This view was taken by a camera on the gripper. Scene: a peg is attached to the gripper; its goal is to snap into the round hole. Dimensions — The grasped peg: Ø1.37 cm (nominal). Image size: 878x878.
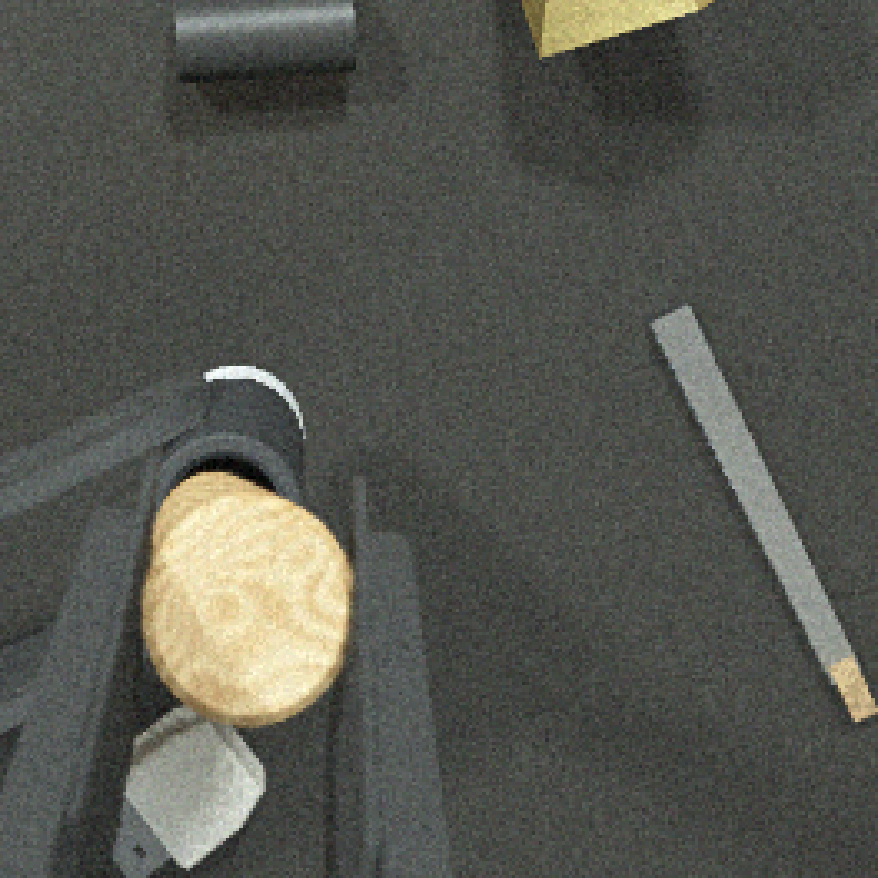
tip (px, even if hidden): (213, 535)
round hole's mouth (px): (224, 516)
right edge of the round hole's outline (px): (280, 525)
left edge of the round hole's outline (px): (169, 507)
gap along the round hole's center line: 13.0 mm
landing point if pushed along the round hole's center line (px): (219, 500)
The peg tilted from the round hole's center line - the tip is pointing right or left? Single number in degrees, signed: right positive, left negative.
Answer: -2
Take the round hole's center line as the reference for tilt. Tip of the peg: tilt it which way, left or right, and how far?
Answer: 2° to the right
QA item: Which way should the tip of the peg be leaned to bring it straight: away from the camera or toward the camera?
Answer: The tip should be leaned 15° toward the camera.
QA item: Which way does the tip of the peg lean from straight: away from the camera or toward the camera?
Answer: The tip leans 15° away from the camera.
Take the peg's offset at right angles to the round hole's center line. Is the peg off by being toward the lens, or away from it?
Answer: Toward the lens, 1.7 mm.
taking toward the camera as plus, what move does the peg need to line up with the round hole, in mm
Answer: -1.7 mm
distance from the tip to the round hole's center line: 1.9 mm
